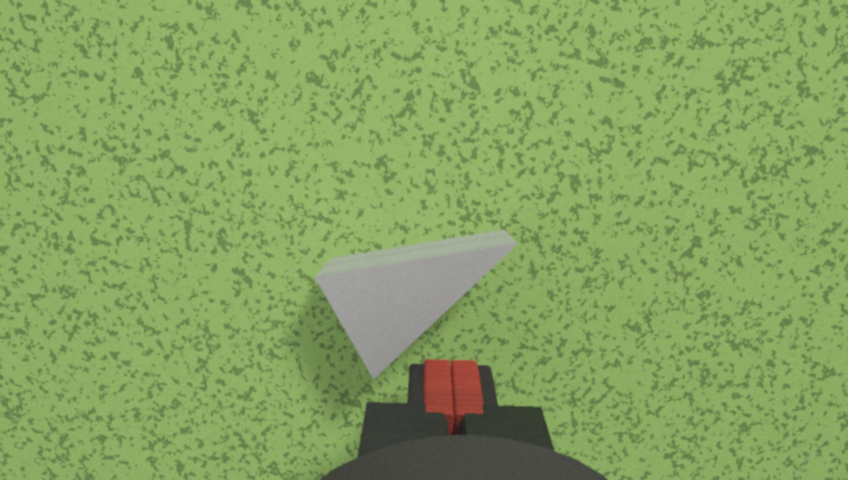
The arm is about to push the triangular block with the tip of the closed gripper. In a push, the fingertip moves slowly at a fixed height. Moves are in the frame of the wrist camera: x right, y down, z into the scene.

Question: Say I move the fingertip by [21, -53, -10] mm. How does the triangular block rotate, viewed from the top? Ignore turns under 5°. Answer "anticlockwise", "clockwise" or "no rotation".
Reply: anticlockwise

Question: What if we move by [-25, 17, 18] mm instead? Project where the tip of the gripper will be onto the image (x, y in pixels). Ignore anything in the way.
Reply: [376, 419]

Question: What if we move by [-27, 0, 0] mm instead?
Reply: [364, 388]
